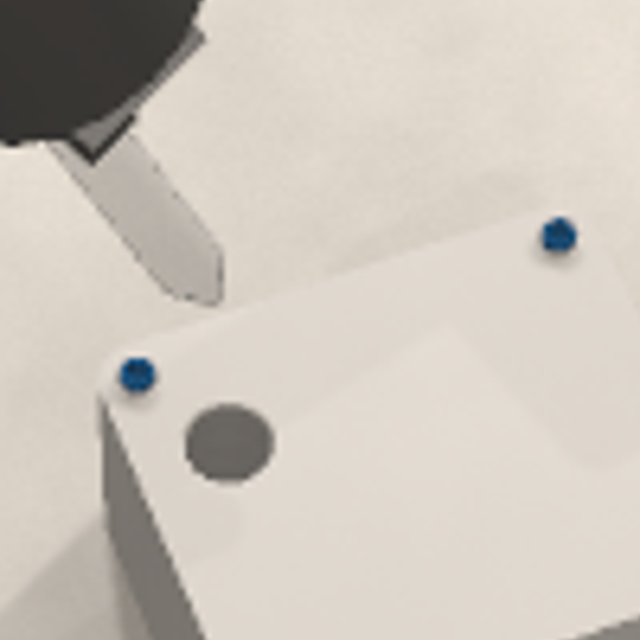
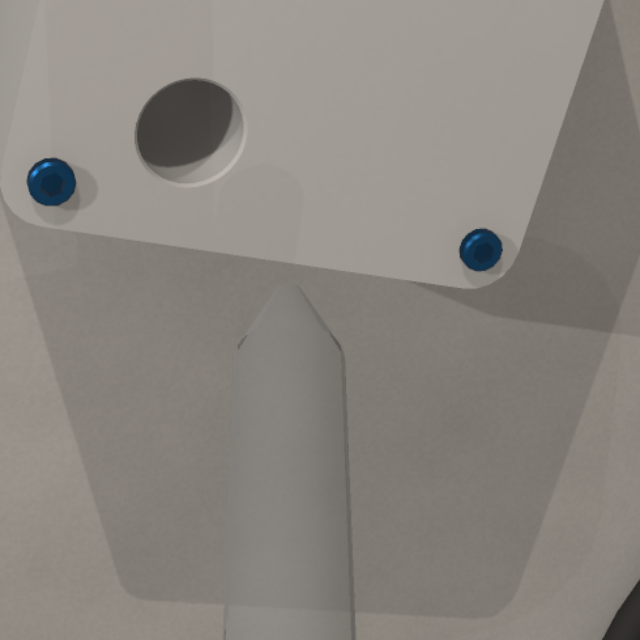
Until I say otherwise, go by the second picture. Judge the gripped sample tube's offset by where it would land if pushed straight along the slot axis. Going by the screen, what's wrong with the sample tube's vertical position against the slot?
It's low

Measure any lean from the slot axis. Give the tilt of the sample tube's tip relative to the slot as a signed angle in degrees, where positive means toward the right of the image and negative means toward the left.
+16°

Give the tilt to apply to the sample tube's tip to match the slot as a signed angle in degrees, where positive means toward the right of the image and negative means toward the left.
-16°

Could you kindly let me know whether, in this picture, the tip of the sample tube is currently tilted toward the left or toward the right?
The tip is tilted toward the right.

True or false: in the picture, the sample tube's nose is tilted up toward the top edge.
True

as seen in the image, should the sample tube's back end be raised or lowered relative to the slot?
it should be raised.

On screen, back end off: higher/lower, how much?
Lower, 17°
